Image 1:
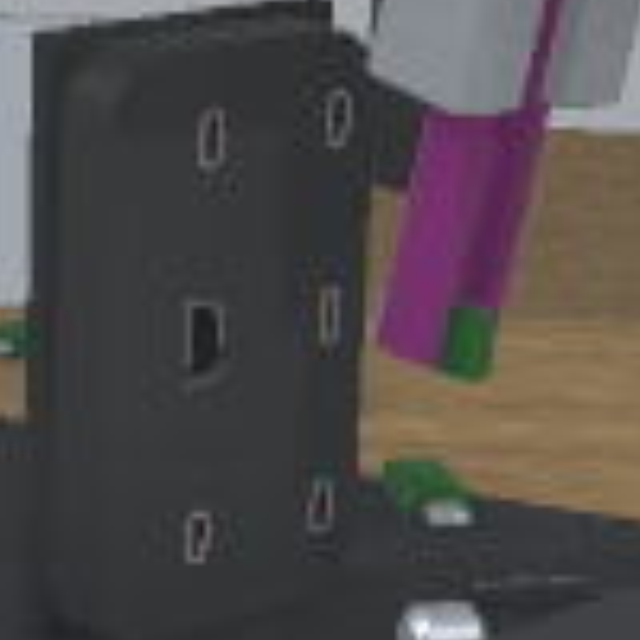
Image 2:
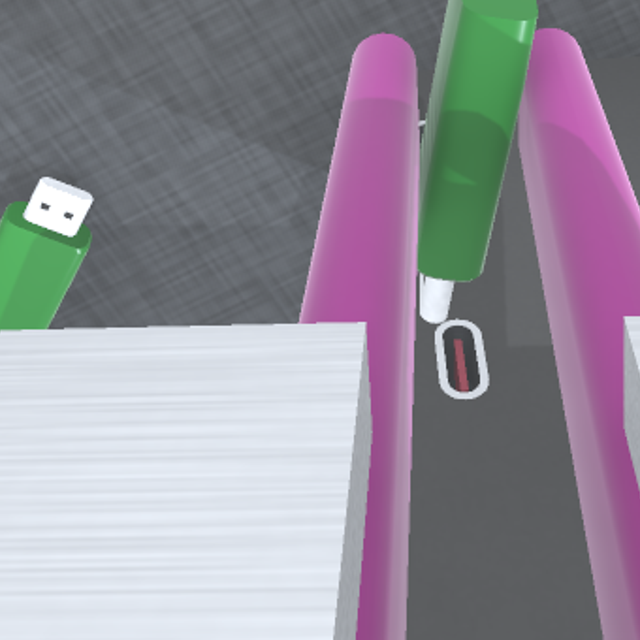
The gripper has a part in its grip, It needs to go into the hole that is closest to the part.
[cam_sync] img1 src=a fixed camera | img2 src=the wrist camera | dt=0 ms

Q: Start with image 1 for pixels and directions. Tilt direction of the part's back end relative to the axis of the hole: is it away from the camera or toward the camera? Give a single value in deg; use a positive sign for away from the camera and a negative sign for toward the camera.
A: -11
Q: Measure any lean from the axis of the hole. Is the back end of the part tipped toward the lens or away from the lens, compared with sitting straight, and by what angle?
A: Toward the lens, 11°
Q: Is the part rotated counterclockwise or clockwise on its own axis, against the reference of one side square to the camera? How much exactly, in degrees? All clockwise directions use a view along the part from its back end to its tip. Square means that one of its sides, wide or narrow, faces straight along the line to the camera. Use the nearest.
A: Unclear from this view: somewhere between 19° clockwise and 30° counterclockwise. I'd look again from closer, or from another side.
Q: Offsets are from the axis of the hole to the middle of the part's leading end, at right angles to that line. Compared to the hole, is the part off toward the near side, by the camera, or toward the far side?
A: Toward the far side, 1 mm.
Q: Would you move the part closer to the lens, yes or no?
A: Yes
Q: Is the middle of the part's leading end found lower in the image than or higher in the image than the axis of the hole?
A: higher
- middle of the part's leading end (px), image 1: (380, 310)
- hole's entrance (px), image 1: (329, 315)
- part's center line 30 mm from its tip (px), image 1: (472, 344)
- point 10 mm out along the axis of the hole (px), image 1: (366, 327)
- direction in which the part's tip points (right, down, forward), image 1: [-0.51, -0.25, 0.82]
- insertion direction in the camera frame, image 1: [-0.66, -0.26, 0.71]
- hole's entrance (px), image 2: (461, 357)
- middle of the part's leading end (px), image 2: (432, 292)
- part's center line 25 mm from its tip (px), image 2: (480, 58)
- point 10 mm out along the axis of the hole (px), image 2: (459, 274)
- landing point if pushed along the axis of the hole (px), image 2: (436, 382)
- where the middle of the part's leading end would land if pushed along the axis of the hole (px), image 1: (340, 298)
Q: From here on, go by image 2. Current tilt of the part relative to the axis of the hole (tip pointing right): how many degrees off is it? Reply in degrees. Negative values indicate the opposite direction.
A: -11
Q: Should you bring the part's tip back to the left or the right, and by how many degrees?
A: The right, 11°
